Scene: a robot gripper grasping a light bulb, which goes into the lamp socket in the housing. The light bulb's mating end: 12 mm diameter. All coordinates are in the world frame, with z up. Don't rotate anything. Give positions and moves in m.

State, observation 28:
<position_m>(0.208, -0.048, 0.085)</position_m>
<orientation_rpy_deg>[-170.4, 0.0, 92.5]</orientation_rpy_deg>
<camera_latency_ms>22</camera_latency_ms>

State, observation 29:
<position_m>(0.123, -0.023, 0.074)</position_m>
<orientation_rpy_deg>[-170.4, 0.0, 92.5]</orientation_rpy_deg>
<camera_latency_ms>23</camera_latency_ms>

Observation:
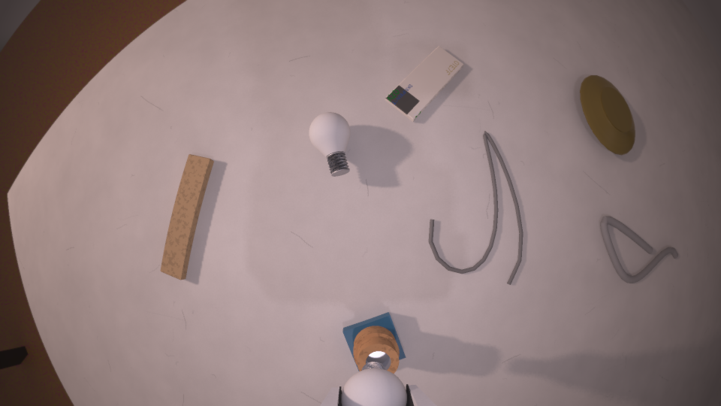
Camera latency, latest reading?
23 ms

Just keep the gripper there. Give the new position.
(0.123, -0.023, 0.074)
